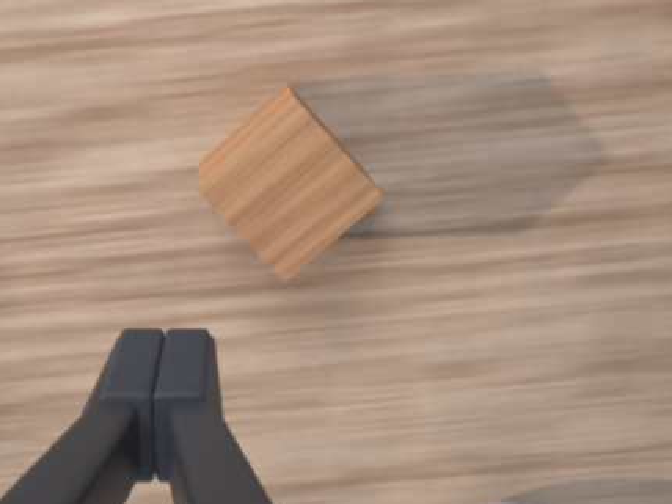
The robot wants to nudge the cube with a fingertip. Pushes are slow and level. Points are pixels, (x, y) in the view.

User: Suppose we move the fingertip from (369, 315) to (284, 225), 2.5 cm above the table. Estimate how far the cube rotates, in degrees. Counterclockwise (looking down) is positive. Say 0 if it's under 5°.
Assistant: -26
